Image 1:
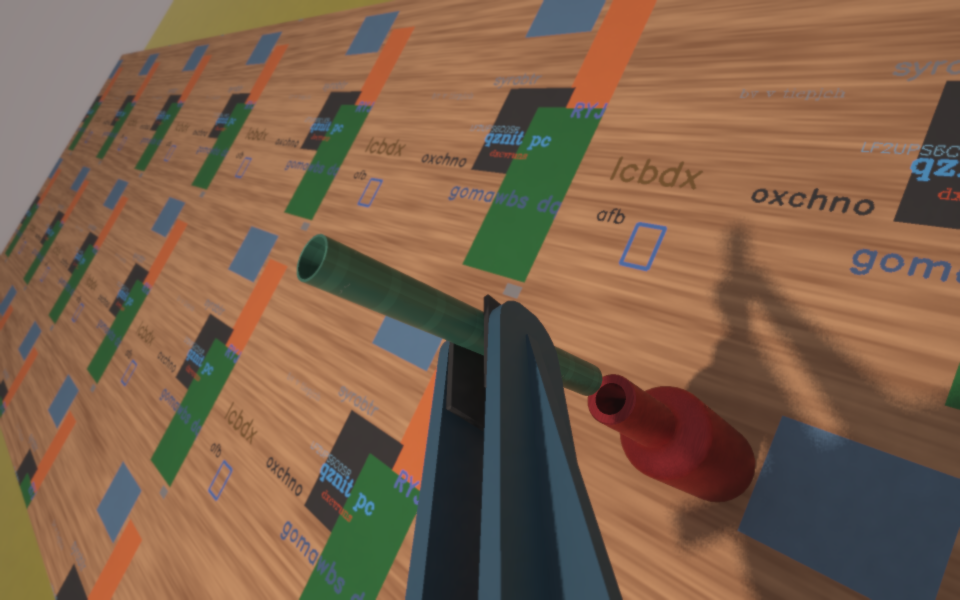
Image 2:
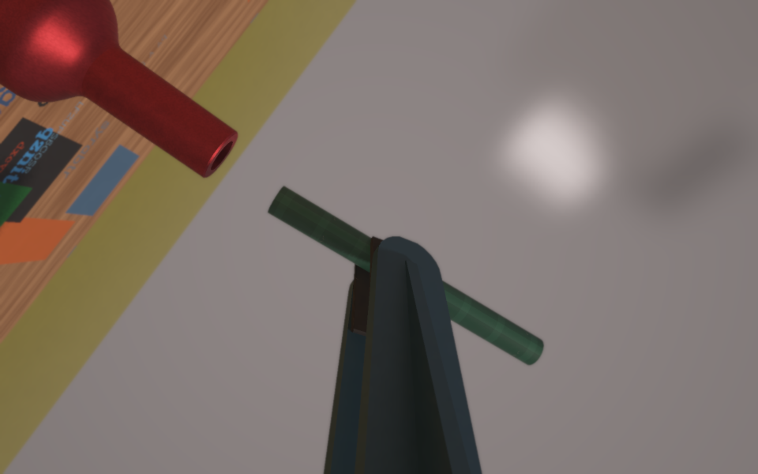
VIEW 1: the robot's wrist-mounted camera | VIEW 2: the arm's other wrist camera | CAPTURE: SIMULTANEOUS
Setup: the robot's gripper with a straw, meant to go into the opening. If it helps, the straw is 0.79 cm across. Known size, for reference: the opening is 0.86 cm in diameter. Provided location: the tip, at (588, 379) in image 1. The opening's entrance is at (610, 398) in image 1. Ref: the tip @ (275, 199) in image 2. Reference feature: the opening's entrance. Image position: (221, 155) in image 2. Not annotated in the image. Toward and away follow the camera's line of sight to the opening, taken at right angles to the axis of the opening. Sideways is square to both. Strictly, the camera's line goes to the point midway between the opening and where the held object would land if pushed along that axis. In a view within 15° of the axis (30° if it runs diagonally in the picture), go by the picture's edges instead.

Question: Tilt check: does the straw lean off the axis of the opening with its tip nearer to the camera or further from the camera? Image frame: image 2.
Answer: Further
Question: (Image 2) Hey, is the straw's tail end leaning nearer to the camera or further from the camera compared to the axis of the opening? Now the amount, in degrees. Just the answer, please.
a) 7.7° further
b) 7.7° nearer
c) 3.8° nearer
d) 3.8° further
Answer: c
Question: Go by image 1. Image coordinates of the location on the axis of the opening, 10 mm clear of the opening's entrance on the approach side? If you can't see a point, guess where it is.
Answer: (593, 388)
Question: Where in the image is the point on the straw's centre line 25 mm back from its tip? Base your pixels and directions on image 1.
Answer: (526, 352)
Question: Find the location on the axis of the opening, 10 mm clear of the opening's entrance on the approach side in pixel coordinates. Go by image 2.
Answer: (257, 180)
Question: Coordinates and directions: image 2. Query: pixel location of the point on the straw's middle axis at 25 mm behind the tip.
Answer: (362, 250)
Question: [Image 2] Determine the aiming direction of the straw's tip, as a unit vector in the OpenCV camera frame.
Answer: [-0.85, -0.51, -0.12]
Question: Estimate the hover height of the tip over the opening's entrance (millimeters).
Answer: 16
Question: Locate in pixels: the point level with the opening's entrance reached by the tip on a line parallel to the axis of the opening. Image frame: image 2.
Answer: (219, 160)
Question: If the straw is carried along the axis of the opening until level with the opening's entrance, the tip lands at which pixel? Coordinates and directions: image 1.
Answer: (615, 396)
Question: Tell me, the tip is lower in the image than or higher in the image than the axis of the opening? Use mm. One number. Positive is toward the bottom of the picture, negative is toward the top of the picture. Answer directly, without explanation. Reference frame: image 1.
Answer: -1
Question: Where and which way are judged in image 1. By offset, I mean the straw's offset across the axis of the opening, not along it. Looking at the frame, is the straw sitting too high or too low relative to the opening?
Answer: Too high
